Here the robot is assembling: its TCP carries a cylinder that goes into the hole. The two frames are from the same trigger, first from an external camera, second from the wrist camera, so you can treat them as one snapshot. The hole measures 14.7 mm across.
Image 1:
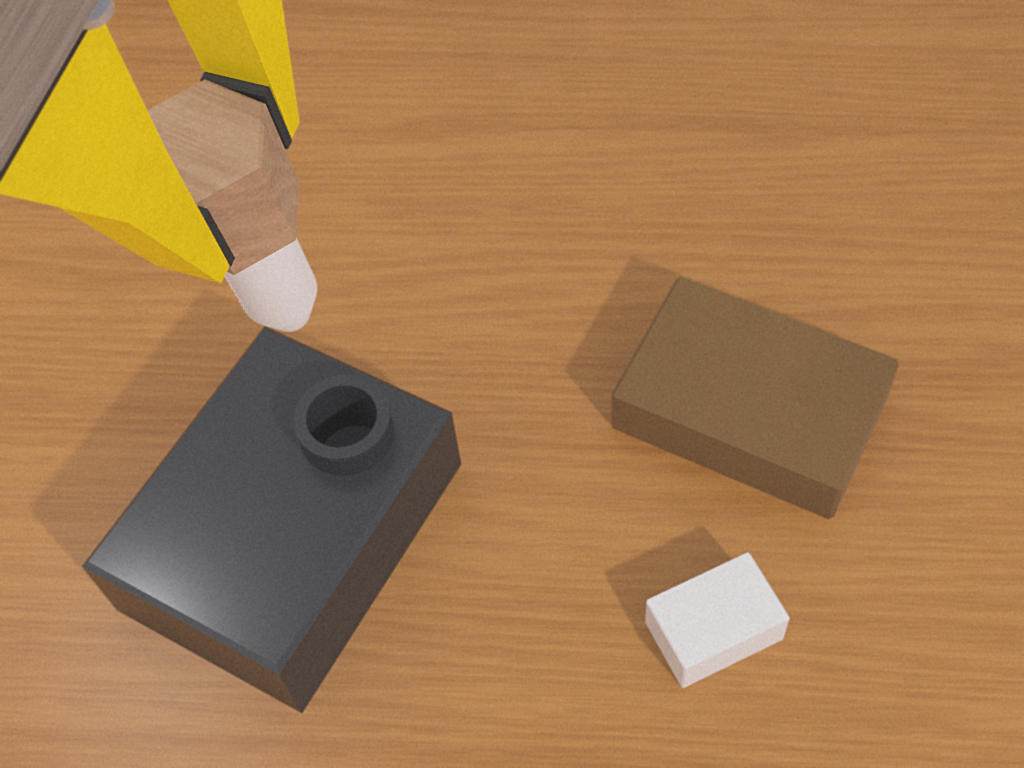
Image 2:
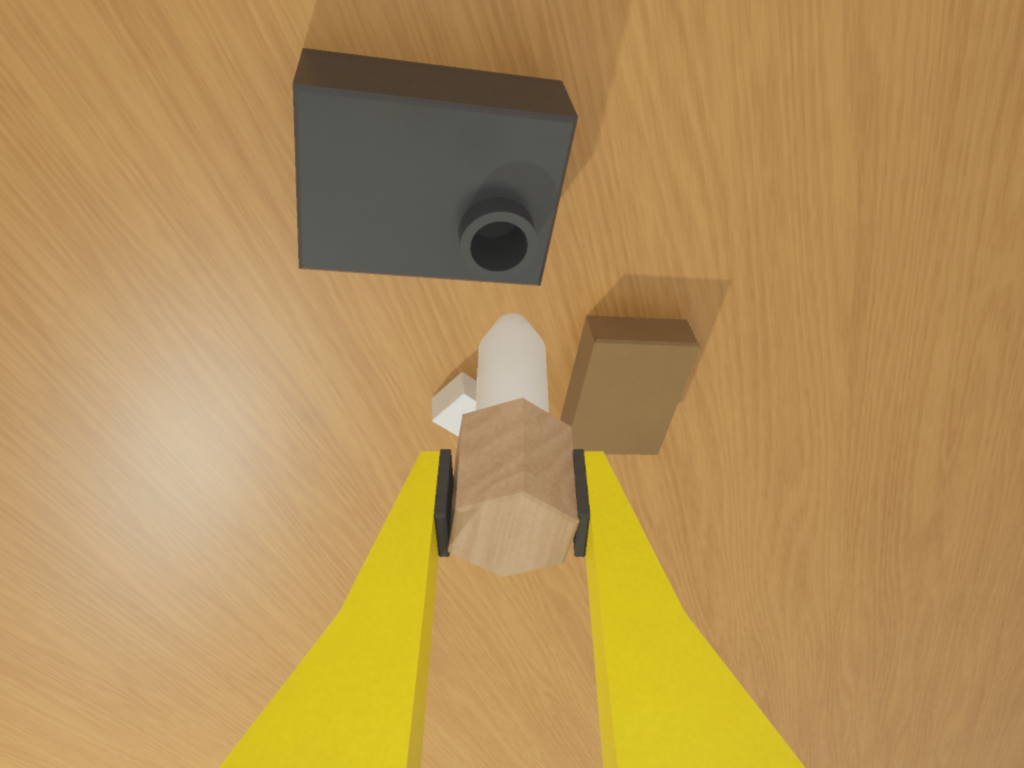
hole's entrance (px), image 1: x=341, y=415
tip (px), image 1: x=290, y=314
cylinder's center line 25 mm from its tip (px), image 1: x=253, y=243
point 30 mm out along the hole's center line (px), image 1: x=315, y=335
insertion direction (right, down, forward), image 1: [0.05, 0.52, 0.85]
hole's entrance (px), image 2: x=499, y=247
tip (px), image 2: x=512, y=327
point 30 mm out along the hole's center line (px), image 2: x=512, y=318
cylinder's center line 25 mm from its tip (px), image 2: x=512, y=408
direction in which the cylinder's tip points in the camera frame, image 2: [0.00, -0.67, 0.75]
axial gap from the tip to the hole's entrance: 37 mm
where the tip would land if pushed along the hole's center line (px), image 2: x=495, y=236
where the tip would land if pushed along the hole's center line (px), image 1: x=325, y=415
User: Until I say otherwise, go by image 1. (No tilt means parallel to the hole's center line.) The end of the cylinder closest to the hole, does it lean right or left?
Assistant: It leans right.
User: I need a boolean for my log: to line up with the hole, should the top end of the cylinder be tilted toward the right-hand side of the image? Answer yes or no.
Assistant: yes
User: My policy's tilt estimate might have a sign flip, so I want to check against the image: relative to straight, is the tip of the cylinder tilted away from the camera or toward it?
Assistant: The tip is tilted away from the camera.
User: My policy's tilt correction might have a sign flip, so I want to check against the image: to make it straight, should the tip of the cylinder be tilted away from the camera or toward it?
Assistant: The tip should be tilted toward the camera.
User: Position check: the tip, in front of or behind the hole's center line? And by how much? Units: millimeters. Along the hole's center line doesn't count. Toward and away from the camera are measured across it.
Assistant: behind, 1 mm
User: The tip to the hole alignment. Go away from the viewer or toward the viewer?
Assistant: toward
